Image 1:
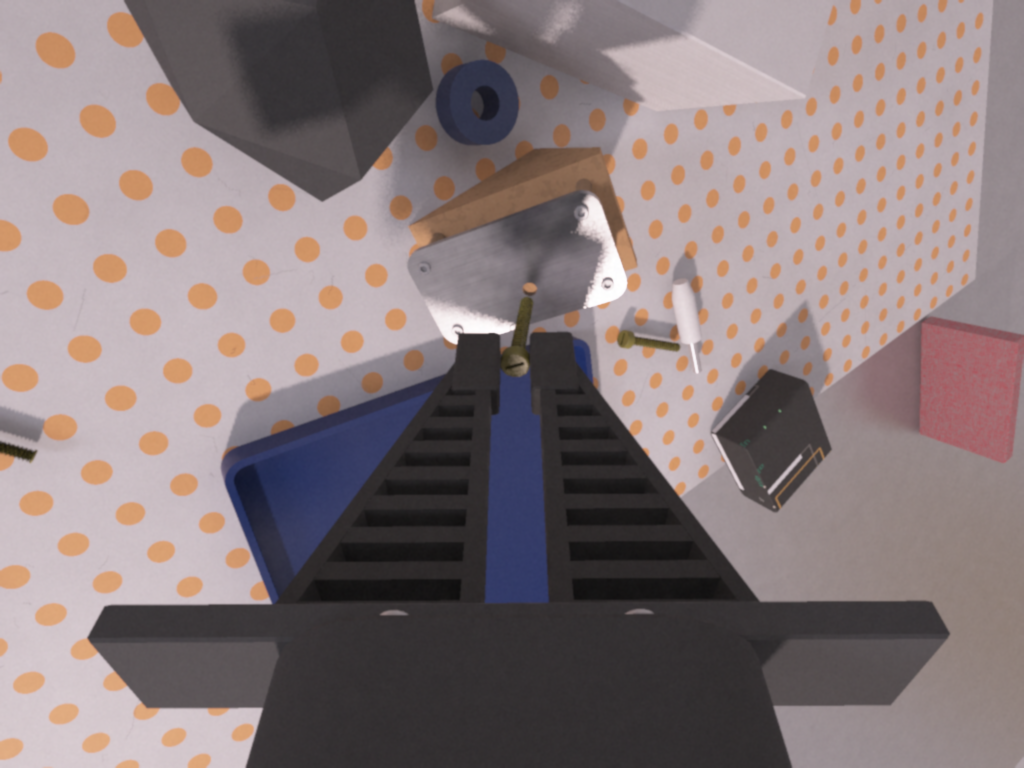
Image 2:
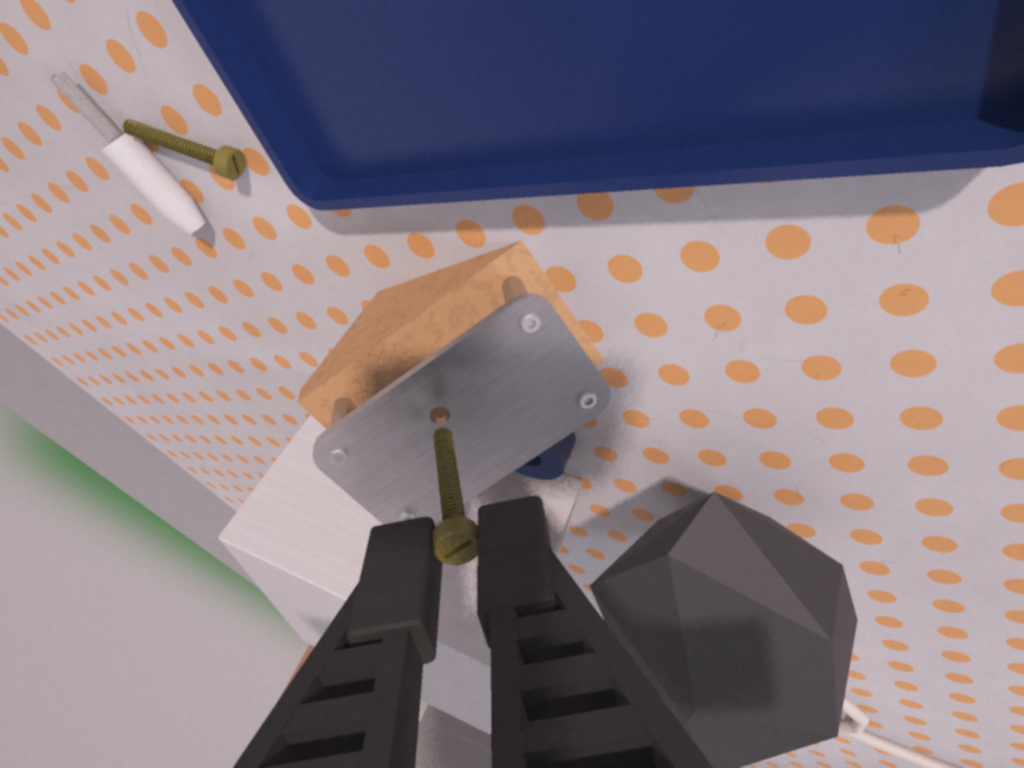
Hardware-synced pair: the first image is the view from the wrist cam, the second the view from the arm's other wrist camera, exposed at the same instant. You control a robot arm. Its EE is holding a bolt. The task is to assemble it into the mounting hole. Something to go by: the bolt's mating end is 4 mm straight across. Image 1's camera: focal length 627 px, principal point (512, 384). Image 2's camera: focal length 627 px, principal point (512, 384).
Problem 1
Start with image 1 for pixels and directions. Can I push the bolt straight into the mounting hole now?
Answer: Yes. It's lined up and straight, so push it straight in.

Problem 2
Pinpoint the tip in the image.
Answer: (527, 302)

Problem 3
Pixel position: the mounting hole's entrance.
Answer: (529, 289)

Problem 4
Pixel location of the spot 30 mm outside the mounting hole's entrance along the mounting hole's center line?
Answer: (518, 343)

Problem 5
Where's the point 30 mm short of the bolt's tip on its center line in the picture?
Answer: (515, 359)

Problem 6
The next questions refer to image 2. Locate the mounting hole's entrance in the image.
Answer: (439, 415)

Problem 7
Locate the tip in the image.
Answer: (442, 434)

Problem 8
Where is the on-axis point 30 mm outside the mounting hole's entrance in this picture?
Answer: (452, 507)

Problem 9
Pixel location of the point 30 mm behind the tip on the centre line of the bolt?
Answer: (456, 537)

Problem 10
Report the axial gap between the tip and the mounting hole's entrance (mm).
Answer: 7.6 mm

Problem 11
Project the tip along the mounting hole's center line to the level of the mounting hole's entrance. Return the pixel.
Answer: (439, 414)

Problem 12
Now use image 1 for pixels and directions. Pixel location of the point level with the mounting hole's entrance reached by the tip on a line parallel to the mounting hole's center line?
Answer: (529, 289)
